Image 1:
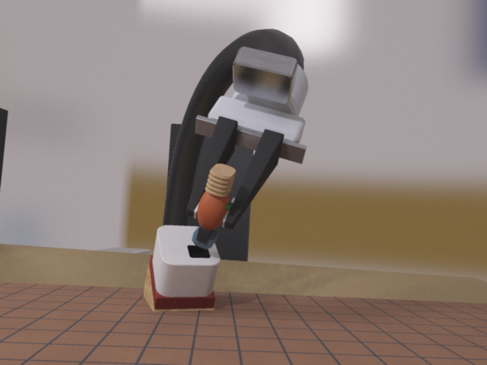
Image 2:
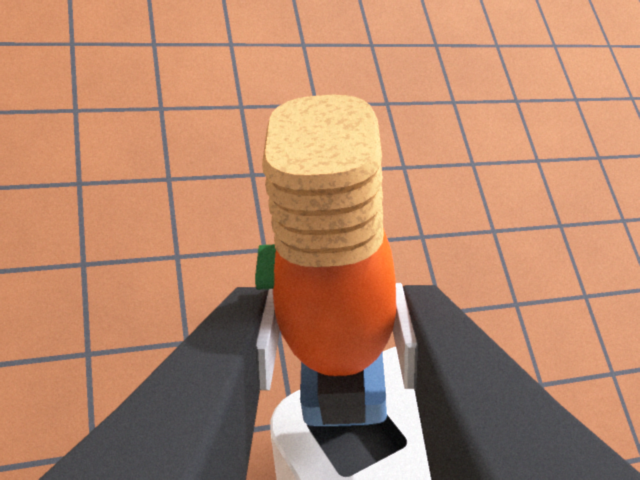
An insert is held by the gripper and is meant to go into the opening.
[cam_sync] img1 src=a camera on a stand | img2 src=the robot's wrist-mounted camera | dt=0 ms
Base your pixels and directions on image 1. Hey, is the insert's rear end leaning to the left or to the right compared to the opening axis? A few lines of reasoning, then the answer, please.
Tip at (202, 244)
50 mm back along its center line: (217, 192)
If it were straight, that would be at (214, 192)
The difference has a component of 3.2 px to the right
At about 1.26 px/mm, that's 3.2 / 1.26 = 2.5 mm
Its rear end leans asin(2.5 / 50) = 3° that way, so its tip points to the left
Answer: Right
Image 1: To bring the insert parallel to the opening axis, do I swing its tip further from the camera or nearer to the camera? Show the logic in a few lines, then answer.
Tip at (202, 244)
50 mm back along its center line: (217, 192)
If it were straight, that would be at (214, 192)
The difference has a component of 0.9 px further from the camera
At about 0.57 px/mm, that's 0.9 / 0.57 = 1.6 mm
Its rear end leans asin(1.6 / 50) = 2° that way, so its tip points nearer to the camera
Answer: Further
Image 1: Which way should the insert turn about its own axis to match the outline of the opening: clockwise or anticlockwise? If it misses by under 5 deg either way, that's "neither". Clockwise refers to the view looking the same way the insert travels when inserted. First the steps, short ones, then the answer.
Across its tip, its midline runs from (196, 241) to (209, 246)
Matched to the opening, that would run from (196, 243) to (209, 244)
So it's rolled about 30° clockwise
Answer: Anticlockwise
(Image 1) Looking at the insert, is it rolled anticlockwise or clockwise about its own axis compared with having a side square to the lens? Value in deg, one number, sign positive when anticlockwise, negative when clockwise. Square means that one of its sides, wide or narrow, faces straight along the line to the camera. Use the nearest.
-11
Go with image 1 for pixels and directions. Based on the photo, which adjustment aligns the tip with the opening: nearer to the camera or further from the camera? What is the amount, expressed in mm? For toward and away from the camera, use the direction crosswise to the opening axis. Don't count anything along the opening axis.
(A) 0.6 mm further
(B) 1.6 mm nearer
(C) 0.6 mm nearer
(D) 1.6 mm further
D
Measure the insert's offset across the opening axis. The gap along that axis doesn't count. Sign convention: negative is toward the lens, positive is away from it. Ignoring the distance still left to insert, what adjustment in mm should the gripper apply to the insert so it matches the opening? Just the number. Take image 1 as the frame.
1.6
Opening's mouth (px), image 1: (198, 251)
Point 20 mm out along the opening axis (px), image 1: (202, 231)
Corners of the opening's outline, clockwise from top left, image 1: (186, 245), (207, 245), (211, 258), (189, 257)
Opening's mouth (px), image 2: (356, 432)
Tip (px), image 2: (345, 403)
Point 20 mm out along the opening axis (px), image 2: (356, 374)
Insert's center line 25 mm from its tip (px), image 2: (338, 327)
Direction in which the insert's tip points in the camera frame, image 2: [0.08, 0.76, 0.64]
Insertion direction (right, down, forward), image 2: [0.04, 0.79, 0.61]
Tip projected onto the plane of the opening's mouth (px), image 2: (345, 428)
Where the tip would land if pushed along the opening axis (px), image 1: (201, 253)
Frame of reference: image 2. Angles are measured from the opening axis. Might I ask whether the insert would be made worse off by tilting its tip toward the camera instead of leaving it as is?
No
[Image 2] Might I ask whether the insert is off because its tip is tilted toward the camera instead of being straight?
No
